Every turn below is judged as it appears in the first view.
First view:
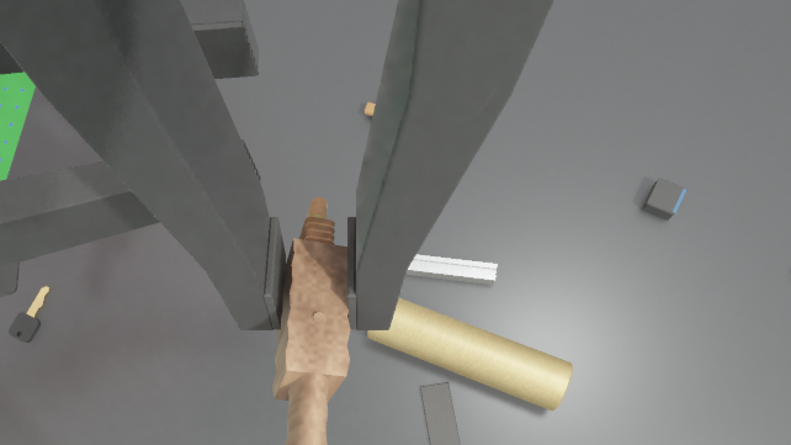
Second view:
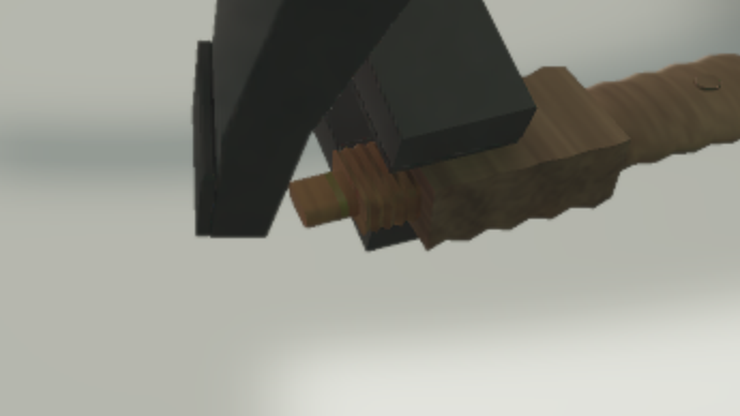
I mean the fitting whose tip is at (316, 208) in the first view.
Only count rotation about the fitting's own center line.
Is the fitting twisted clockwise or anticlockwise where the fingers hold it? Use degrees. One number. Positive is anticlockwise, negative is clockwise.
-15

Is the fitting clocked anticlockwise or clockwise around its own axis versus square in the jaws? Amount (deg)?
15 deg clockwise
